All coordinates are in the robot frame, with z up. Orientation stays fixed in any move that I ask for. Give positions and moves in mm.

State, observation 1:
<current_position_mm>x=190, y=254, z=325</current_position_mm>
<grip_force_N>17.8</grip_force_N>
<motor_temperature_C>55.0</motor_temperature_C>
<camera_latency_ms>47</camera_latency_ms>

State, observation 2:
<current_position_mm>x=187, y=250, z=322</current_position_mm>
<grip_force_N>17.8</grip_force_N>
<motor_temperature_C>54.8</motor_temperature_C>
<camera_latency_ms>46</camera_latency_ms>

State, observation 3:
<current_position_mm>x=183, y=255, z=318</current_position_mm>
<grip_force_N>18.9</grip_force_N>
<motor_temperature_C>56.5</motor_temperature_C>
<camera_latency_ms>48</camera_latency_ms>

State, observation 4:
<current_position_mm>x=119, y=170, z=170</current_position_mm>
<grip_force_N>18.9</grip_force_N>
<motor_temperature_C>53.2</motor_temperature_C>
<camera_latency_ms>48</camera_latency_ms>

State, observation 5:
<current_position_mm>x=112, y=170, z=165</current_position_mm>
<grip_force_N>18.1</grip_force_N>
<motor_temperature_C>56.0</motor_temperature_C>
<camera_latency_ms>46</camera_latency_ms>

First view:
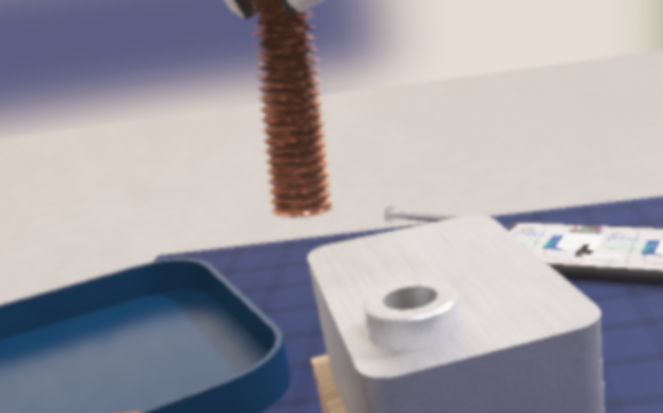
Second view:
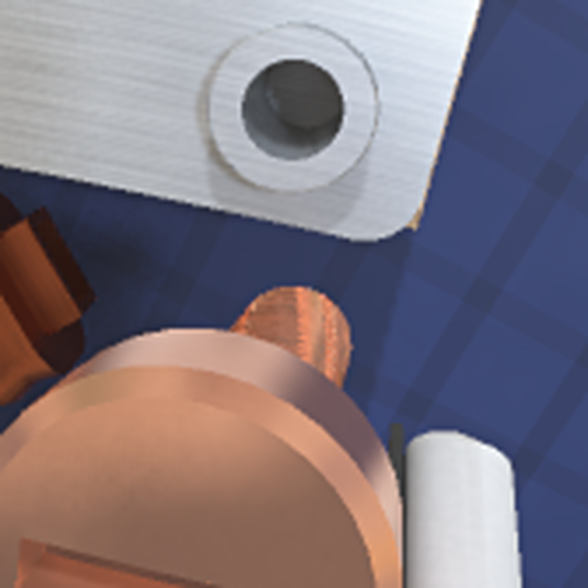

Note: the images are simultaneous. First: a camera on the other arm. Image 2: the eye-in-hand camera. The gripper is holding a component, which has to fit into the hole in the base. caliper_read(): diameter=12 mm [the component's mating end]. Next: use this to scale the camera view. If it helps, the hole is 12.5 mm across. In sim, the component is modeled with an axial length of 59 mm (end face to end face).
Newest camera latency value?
46 ms
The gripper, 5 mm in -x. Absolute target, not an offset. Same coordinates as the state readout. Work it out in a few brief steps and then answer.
Now at x=112, y=170, z=165
Move by x=-5, y=0, z=0
x: 112 - 5 = 107
y: 170 + 0 = 170
z: 165 + 0 = 165
Final answer: x=107, y=170, z=165
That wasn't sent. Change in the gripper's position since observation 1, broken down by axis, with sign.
x=-78, y=-84, z=-160
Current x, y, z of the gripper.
x=112, y=170, z=165
